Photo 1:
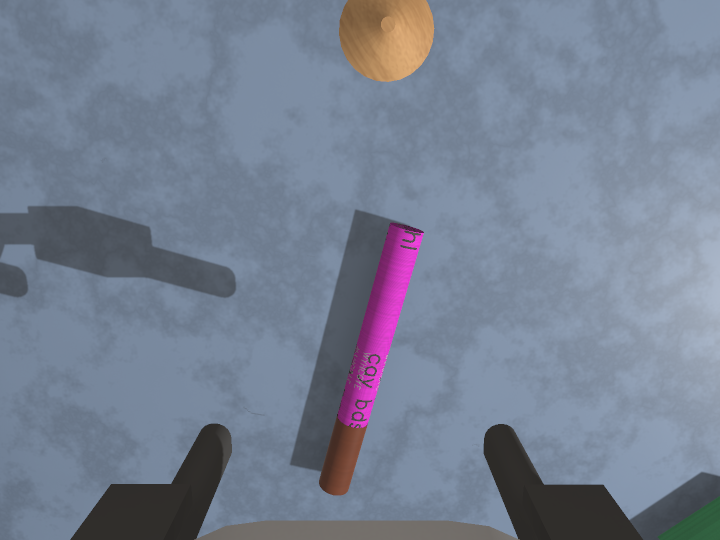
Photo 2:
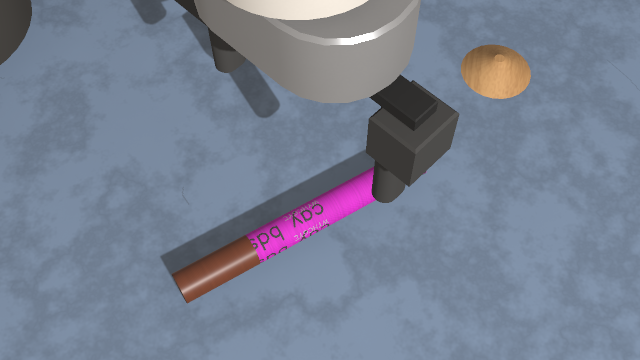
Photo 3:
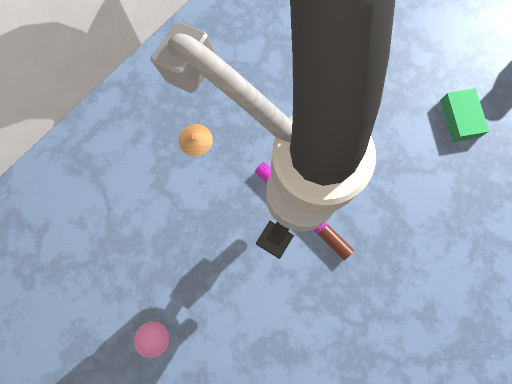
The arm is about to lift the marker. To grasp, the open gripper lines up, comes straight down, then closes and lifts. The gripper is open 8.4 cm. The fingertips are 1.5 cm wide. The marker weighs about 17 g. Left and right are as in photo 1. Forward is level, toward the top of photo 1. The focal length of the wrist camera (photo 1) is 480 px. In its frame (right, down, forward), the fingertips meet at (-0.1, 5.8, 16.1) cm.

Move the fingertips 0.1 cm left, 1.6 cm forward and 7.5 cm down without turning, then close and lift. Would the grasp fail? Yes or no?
No

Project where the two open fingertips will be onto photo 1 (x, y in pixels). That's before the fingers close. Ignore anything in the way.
(267, 319) and (443, 320)

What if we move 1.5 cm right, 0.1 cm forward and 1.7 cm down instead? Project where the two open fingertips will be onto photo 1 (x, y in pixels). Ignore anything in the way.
(284, 412) and (511, 412)

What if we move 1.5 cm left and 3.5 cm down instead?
(216, 391) and (423, 391)
